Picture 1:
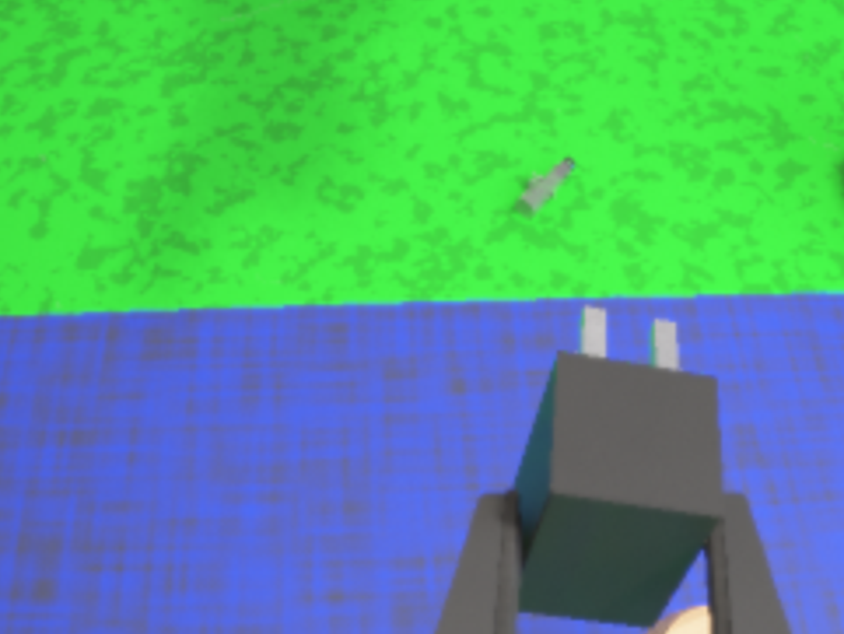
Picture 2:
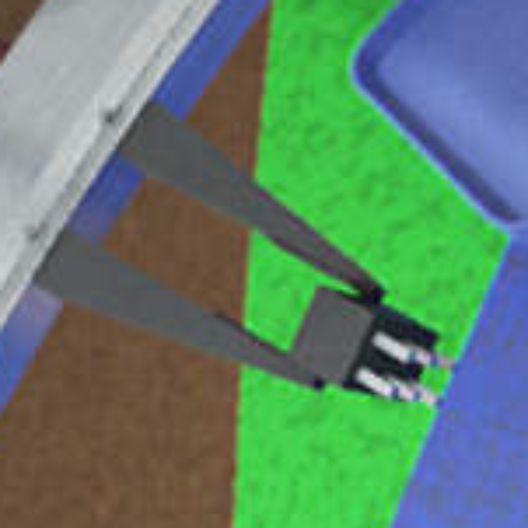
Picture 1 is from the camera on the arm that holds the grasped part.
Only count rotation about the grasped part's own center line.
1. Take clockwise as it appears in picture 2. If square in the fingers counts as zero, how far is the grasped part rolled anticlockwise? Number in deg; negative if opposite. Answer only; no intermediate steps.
14
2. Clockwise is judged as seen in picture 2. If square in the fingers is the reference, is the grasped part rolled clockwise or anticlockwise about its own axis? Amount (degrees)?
Anticlockwise, 14 degrees
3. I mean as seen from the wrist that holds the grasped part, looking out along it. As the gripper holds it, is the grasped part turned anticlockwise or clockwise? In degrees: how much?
Clockwise, 14 degrees
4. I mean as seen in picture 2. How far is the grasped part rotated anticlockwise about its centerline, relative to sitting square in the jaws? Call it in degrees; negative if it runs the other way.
14
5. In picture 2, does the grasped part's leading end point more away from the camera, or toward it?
Toward
